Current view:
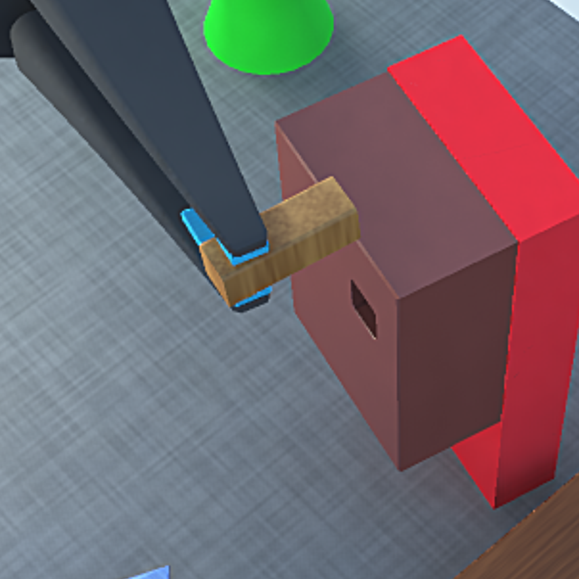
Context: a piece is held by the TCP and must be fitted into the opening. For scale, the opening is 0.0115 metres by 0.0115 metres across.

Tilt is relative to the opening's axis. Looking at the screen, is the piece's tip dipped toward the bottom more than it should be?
No
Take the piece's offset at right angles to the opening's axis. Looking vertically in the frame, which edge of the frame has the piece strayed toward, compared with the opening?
The top edge
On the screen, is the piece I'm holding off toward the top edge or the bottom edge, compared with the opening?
top
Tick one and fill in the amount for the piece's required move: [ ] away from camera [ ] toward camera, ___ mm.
Away from camera, 31.1 mm
